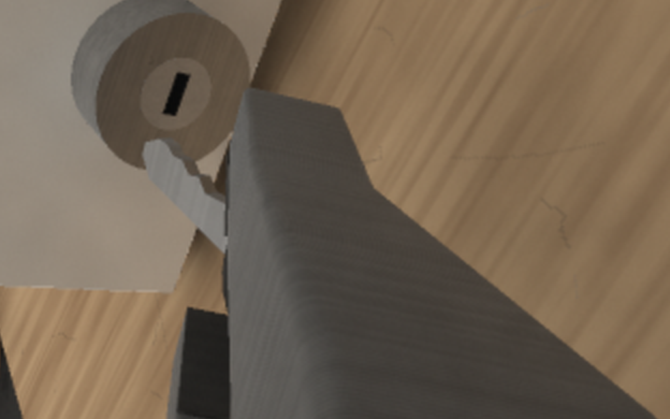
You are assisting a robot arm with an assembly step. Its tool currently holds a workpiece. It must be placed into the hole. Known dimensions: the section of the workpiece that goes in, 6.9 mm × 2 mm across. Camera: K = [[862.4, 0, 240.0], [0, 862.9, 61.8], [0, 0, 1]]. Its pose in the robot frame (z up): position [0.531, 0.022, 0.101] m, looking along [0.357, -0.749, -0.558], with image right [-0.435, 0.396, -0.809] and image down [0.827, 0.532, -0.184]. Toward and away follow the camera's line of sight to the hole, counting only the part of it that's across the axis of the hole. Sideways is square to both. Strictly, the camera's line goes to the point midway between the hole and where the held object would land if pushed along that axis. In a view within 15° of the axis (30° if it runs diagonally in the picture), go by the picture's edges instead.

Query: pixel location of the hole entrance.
x=176, y=94
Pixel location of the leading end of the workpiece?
x=149, y=148
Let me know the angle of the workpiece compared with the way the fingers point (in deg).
36
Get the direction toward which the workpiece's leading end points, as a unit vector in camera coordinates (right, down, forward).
[-0.57, -0.40, 0.72]
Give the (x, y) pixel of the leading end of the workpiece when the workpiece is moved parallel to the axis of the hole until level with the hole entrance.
x=115, y=111
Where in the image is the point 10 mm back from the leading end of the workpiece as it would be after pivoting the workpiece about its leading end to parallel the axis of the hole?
x=178, y=179
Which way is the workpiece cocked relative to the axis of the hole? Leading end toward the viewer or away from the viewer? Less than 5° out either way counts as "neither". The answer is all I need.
Toward
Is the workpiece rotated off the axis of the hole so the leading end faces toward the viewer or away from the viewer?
Toward
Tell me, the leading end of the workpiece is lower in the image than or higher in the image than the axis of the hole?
Lower
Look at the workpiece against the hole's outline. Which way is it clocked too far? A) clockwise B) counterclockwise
B
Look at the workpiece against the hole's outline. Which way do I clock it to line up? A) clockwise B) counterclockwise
A
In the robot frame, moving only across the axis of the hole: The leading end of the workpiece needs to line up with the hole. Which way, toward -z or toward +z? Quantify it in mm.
9.7 mm -z
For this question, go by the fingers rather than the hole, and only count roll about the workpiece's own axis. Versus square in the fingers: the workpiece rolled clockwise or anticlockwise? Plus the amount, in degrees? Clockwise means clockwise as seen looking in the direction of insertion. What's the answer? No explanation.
0°
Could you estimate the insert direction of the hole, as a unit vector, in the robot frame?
[0.22, -0.98, 0.00]
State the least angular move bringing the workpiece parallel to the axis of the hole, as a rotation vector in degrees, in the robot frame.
[8, 2, 2]
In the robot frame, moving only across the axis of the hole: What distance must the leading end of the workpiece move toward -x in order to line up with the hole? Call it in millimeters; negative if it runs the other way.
4.6
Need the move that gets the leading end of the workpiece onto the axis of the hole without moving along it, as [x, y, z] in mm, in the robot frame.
[-4.6, -1.0, -9.7]
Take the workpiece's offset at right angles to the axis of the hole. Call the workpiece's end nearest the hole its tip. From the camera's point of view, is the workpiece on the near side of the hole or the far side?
The near side.
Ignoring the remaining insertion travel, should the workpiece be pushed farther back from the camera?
Yes.
